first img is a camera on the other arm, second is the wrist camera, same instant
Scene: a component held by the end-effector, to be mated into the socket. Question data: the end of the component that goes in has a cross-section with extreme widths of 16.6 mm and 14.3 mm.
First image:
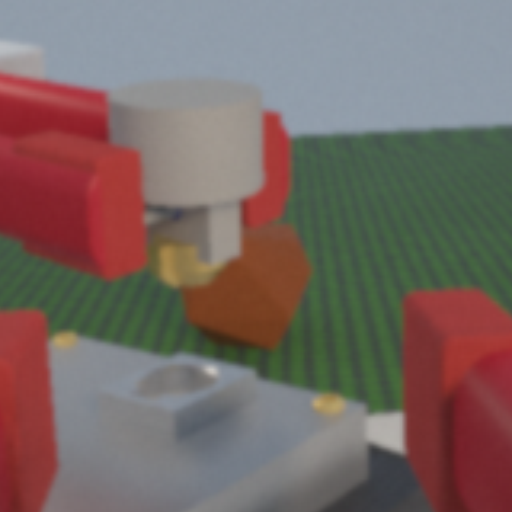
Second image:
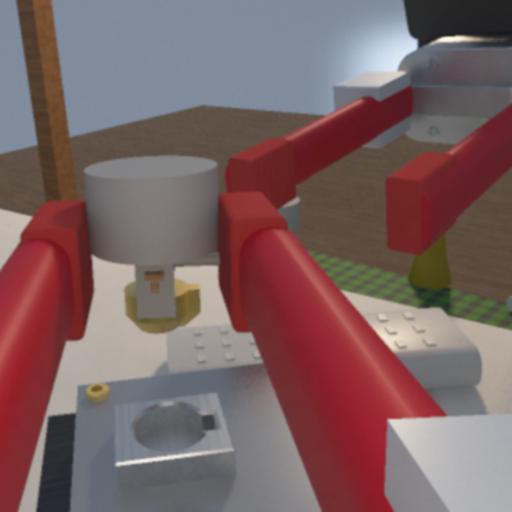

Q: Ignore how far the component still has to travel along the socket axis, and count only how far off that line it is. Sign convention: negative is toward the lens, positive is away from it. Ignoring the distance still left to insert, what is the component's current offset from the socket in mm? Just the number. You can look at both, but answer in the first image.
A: -4

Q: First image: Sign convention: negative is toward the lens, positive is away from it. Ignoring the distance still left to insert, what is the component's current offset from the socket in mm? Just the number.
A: -4

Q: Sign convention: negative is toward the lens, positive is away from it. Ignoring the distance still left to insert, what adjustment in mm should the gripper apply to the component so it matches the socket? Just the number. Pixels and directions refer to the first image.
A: 4

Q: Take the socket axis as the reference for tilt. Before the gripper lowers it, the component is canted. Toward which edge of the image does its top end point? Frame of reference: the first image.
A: Right

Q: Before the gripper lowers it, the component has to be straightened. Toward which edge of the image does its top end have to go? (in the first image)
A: Left

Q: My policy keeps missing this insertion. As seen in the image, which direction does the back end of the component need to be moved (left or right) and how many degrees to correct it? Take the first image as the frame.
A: Left, 2 degrees

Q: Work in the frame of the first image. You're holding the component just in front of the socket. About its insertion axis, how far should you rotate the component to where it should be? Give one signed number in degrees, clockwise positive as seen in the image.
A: -5°

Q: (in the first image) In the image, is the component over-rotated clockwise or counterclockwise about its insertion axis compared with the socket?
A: clockwise

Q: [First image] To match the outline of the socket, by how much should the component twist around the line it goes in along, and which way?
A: Anticlockwise, 5°.

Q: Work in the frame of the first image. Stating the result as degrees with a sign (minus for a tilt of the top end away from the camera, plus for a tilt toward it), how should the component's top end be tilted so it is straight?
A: -5°

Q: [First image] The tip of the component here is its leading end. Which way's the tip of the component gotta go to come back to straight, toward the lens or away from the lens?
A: Toward

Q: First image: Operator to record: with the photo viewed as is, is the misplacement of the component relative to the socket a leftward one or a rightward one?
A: Rightward
